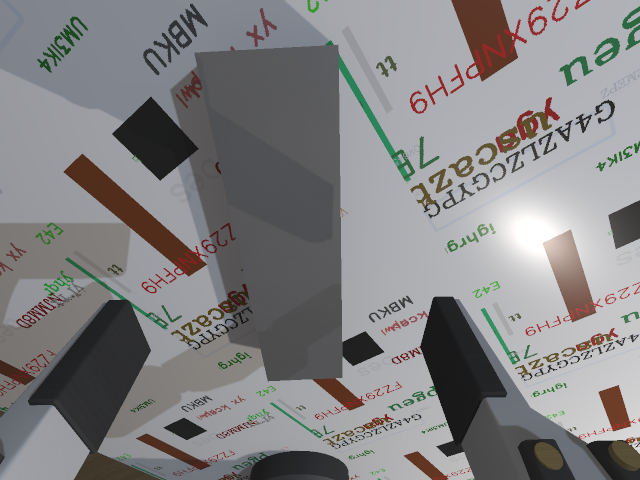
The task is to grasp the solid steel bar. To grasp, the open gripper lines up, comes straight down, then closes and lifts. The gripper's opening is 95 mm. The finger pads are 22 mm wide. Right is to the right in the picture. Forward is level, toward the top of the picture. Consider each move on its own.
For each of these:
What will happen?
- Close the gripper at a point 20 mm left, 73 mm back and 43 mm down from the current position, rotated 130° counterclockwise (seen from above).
It slips out as the fingers close.
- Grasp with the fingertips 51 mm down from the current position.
It's held firmly, and lifts cleanly.
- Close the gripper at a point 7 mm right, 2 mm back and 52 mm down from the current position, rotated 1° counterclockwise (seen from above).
It's held firmly, and lifts cleanly.
